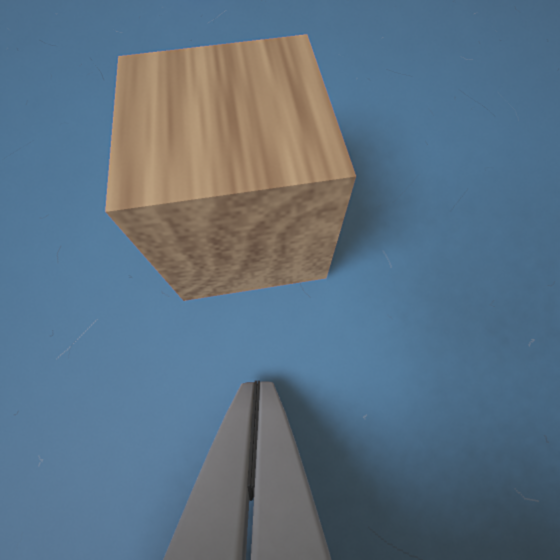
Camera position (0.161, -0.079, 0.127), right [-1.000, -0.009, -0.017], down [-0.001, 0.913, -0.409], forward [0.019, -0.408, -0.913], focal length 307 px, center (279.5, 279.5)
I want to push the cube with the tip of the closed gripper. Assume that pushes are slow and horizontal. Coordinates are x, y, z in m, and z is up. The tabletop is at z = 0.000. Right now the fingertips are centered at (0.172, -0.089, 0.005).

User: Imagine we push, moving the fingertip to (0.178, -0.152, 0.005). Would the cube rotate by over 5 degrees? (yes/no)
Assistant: no

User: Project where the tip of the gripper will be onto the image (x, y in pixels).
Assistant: (248, 245)

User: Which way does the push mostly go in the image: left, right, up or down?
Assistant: up
